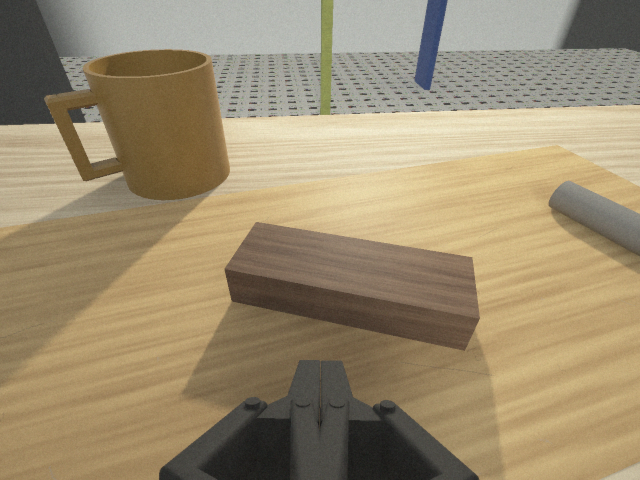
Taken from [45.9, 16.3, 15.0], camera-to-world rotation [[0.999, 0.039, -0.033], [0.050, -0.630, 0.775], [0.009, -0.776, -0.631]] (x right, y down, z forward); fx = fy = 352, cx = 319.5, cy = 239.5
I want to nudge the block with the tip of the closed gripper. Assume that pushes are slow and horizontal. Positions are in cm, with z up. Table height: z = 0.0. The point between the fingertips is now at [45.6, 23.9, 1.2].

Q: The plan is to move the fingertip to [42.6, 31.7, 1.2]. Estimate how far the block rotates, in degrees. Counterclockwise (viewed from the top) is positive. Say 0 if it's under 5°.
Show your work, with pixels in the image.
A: The push goes from [320, 382] to [275, 255].
In the image, it goes mostly up.
The center of mass is at [349, 279].
The push's line passes left of the center of mass.
Pushing up, left of the center of mass, turns it clockwise.
Answer: -28

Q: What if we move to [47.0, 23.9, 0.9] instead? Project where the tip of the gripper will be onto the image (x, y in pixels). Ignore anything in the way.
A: [352, 387]

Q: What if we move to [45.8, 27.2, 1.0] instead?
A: [326, 323]

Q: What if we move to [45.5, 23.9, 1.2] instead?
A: [316, 382]
